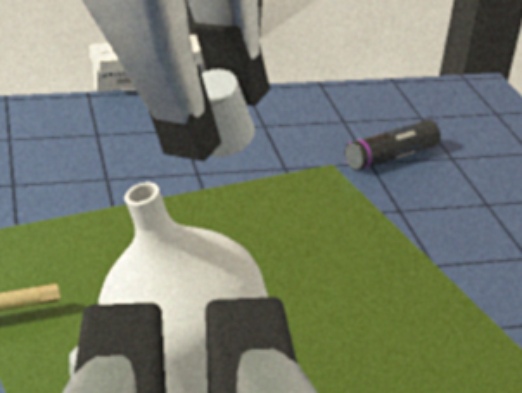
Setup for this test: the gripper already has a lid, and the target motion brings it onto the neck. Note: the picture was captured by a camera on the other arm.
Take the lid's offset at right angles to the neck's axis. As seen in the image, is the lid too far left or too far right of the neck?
Too far right
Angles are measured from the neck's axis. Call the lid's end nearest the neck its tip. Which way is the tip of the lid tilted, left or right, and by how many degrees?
Right, 5.2 degrees
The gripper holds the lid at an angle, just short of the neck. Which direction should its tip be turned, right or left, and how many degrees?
Left, 5.2 degrees
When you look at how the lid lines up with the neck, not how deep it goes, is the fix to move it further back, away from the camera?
Yes
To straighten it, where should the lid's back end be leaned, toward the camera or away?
It should be leaned away from the camera.
